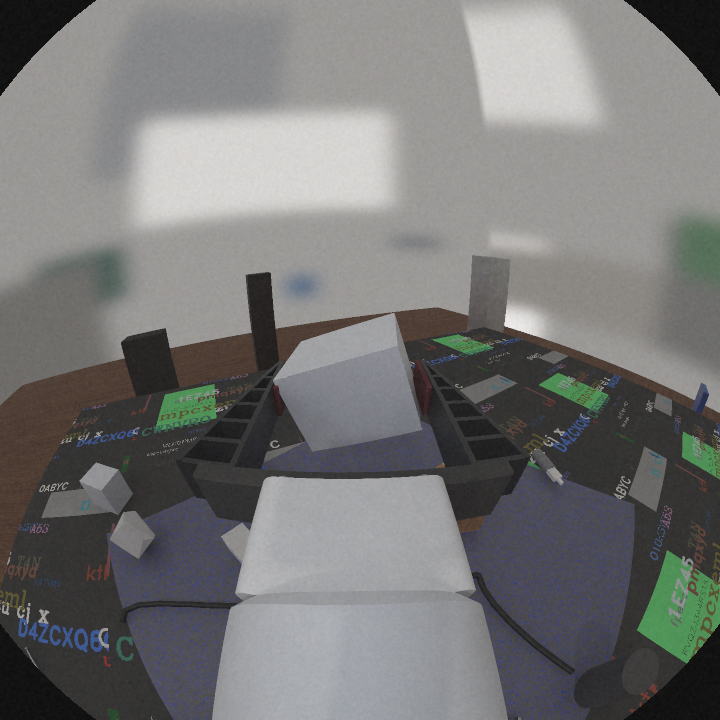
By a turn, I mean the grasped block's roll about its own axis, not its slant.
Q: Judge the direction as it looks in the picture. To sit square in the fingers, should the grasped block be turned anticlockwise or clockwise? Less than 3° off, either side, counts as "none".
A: Clockwise
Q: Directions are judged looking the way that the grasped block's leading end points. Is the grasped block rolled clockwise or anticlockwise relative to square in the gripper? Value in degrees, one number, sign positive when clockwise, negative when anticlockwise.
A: -19.5
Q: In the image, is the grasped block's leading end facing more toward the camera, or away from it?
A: Away
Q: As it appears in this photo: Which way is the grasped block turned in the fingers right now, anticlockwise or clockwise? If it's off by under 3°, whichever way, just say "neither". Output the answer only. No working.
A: Anticlockwise
